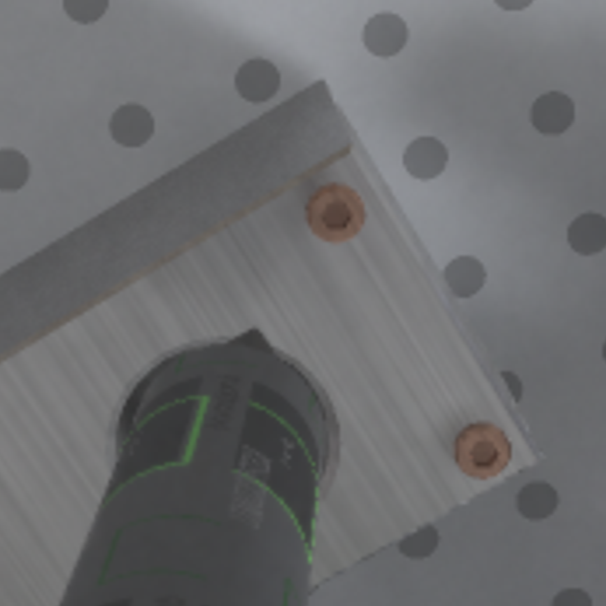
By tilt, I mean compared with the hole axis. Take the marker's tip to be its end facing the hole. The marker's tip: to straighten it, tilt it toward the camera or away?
Toward, by 5°.
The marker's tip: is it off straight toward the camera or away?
Away, by 5°.
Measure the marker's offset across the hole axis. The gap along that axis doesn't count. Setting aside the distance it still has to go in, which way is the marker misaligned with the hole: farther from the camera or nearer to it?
Nearer
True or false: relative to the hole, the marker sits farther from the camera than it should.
False
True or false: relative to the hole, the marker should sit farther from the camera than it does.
True
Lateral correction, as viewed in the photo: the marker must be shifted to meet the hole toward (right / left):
Left
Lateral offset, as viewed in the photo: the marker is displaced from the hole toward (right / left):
Right
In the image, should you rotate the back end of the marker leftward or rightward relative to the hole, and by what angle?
Rightward, 7°
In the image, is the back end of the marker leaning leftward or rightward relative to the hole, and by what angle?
Leftward, 7°
